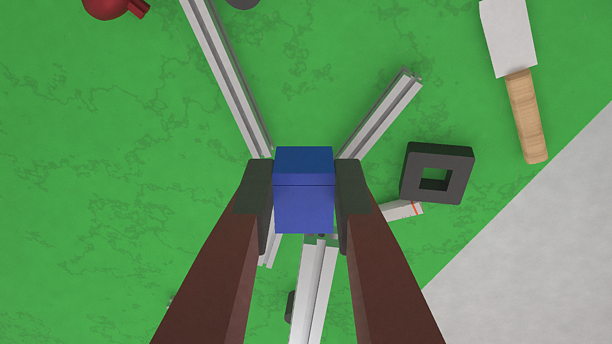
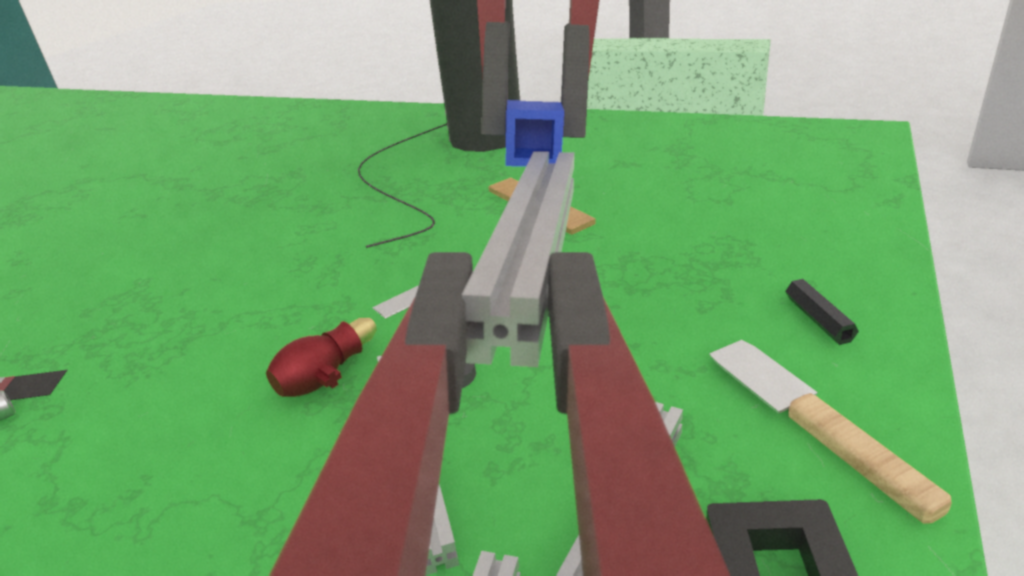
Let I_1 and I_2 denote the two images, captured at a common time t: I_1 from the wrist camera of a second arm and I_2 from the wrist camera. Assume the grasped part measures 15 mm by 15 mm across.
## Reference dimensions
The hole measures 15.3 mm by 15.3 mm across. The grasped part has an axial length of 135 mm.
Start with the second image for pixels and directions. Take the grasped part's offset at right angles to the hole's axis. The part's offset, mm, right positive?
7 mm
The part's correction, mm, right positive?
-7 mm
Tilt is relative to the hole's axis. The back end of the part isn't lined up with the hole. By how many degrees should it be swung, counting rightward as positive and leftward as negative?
+7°
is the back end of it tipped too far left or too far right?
left
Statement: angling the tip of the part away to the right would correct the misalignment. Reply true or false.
false
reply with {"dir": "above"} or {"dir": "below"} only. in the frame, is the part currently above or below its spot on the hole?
{"dir": "below"}
